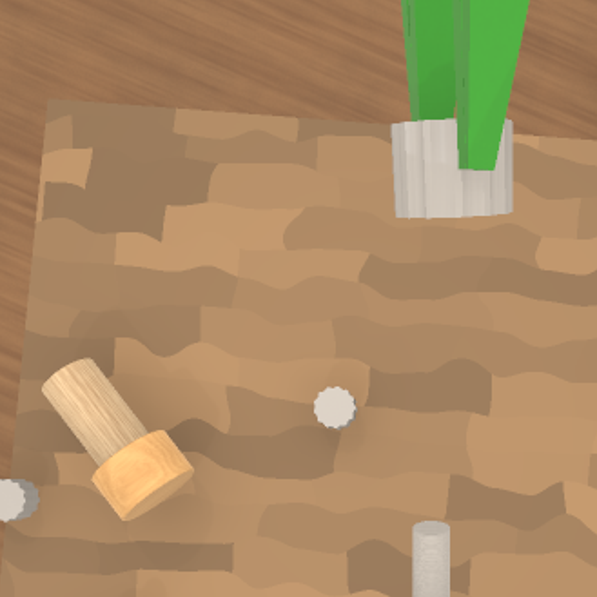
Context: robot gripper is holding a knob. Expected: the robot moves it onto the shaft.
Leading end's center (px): (454, 214)
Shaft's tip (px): (431, 527)
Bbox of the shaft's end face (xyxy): [412, 520, 450, 535]
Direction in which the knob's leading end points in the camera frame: [0.04, 0.96, 0.29]
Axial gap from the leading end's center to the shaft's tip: 54.8 mm
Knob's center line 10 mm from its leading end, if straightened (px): (454, 149)
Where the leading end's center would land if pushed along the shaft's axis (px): (451, 531)

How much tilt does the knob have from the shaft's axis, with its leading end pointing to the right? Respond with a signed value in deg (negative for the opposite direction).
2

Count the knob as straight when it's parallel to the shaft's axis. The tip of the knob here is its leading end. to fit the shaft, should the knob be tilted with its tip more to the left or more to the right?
left

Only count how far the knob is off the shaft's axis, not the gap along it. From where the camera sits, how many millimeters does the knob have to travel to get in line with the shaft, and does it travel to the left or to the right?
3.7 mm, to the left
